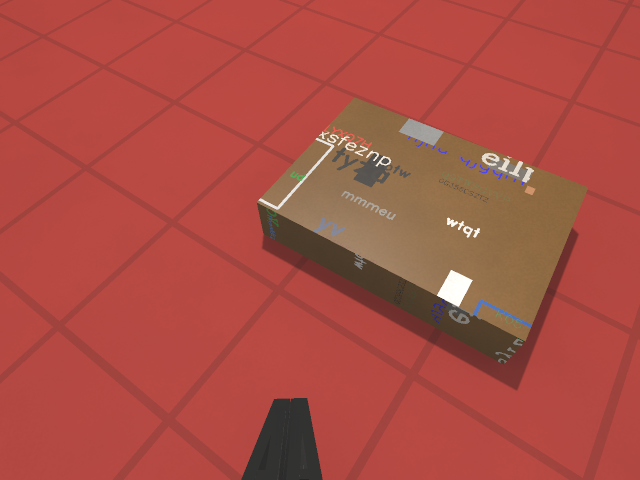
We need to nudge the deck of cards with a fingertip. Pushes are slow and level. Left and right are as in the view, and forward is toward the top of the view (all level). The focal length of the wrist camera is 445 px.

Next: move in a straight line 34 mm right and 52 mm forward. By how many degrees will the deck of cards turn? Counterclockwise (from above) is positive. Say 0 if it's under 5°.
0

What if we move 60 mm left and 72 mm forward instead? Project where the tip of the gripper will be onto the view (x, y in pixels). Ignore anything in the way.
(139, 212)
